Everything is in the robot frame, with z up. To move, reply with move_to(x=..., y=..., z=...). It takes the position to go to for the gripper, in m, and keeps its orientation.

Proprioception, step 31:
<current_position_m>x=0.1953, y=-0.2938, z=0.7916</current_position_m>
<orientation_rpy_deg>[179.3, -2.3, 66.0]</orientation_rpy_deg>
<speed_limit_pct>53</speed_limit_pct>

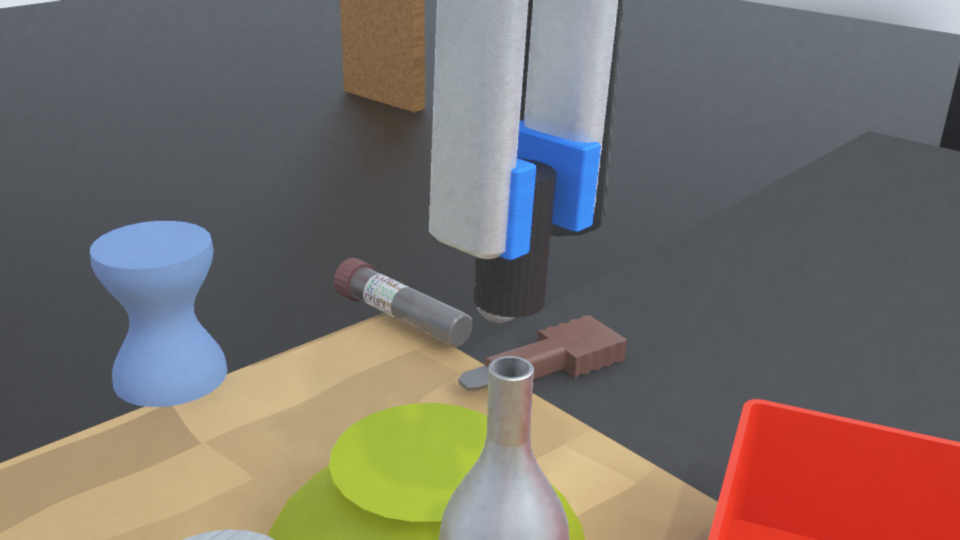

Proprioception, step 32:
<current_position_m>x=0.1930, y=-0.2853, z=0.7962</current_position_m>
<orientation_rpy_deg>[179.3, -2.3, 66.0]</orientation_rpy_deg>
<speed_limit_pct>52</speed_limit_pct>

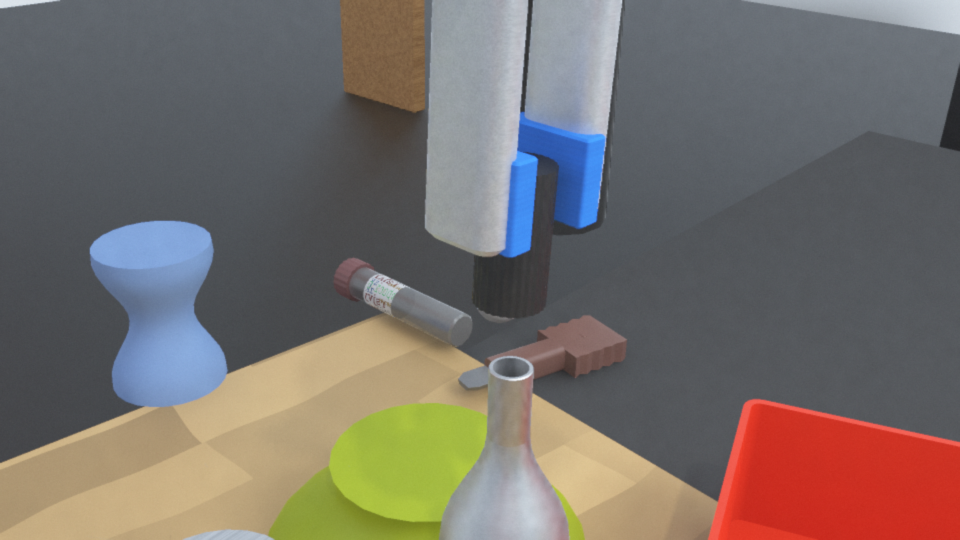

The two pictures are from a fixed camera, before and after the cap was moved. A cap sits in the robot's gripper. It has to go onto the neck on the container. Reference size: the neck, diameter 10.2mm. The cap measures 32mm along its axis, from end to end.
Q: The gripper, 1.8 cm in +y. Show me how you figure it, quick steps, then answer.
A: Now at x=0.1930, y=-0.2853, z=0.7962
Move by x=0.0000, y=0.0180, z=0.0000
x: 0.1930 + 0.0000 = 0.1930
y: -0.2853 + 0.0180 = -0.2673
z: 0.7962 + 0.0000 = 0.7962
Answer: move_to(x=0.1930, y=-0.2673, z=0.7962)

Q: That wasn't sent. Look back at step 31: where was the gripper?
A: x=0.1953, y=-0.2938, z=0.7916

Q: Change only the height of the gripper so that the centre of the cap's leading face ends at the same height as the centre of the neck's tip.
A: move_to(x=0.1930, y=-0.2853, z=0.7803)

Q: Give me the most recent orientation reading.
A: [179.3, -2.3, 66.0]
